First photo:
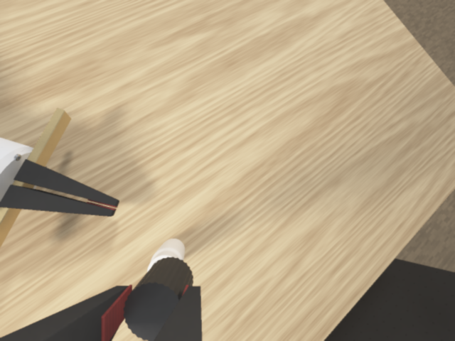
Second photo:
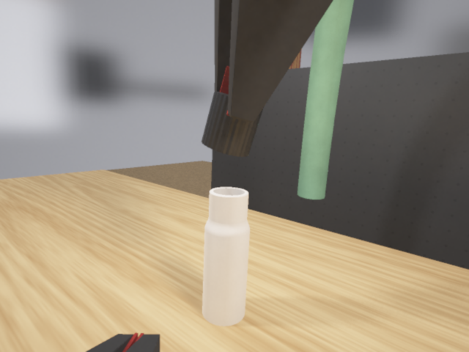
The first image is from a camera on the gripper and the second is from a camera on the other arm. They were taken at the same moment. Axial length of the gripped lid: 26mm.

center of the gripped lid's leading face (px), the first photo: (170, 279)
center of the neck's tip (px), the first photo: (163, 271)
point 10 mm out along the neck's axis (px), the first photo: (160, 276)
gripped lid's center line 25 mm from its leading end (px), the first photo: (153, 310)
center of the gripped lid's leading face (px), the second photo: (225, 147)
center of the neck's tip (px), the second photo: (229, 191)
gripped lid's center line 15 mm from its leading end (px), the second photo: (233, 120)
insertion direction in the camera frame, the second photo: [-0.05, 0.98, 0.18]
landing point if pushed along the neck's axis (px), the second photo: (223, 188)
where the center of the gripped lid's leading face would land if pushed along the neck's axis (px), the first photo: (174, 268)
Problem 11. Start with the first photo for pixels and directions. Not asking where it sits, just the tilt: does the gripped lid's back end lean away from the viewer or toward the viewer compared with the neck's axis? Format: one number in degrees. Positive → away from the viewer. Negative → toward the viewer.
14
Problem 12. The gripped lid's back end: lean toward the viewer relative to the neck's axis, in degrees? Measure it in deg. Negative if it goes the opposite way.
-14
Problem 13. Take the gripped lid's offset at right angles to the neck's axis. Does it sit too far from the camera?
No.
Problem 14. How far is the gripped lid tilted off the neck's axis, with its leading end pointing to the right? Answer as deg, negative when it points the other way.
6
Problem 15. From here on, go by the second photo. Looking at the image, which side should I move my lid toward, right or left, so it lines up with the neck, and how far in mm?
Right, 3.1 mm
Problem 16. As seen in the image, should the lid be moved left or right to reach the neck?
Right
